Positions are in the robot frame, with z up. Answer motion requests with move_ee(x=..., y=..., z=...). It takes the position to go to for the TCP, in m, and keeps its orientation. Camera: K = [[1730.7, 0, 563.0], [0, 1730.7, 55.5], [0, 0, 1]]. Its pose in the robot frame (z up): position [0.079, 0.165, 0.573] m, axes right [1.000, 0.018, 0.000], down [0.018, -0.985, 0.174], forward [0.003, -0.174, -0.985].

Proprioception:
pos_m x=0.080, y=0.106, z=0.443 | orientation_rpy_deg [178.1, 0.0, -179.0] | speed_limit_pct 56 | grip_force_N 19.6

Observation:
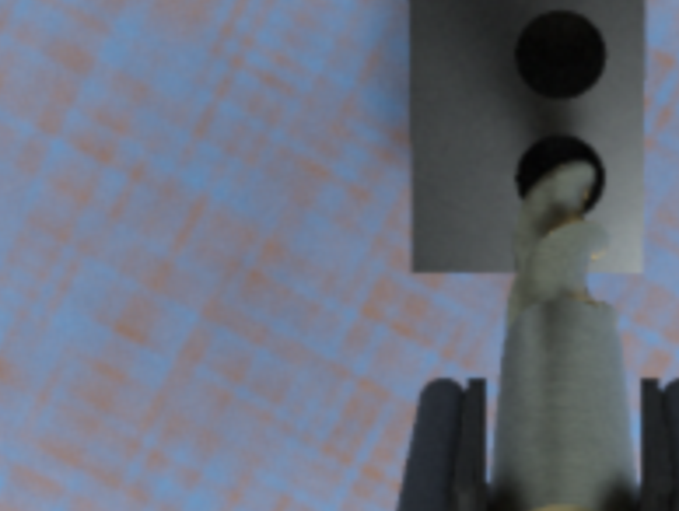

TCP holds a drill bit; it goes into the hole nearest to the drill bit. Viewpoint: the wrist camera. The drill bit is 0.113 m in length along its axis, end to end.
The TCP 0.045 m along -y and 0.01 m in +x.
move_ee(x=0.090, y=0.061, z=0.443)

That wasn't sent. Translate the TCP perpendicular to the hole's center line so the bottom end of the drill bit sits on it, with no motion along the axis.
move_ee(x=0.080, y=0.106, z=0.443)
